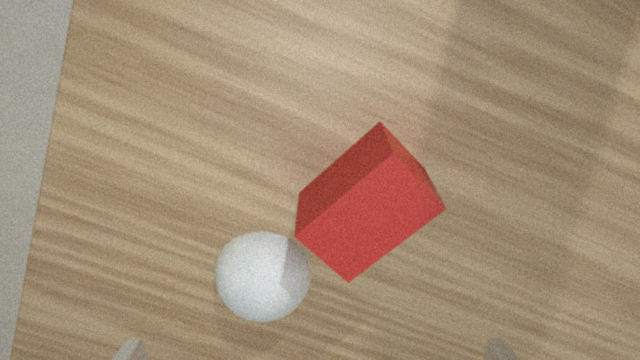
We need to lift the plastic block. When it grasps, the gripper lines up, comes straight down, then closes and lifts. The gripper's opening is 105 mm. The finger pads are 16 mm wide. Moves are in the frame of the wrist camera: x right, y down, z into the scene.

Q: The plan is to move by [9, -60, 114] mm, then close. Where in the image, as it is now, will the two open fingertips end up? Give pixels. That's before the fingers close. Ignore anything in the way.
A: [243, 171] and [424, 170]

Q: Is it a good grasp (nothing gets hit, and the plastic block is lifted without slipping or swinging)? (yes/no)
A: no
